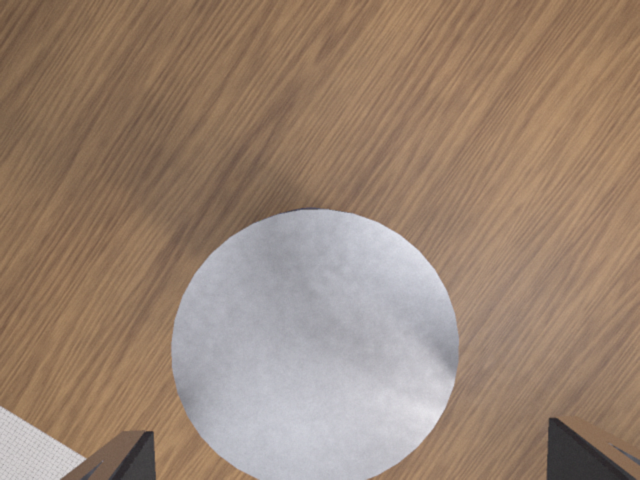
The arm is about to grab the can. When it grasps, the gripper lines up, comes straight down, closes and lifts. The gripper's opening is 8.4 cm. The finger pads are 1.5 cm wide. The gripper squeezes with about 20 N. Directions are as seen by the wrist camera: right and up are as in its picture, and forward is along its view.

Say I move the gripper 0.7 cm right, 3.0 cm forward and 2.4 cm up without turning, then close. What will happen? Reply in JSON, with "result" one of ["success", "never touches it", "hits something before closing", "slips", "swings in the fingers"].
{"result": "hits something before closing"}
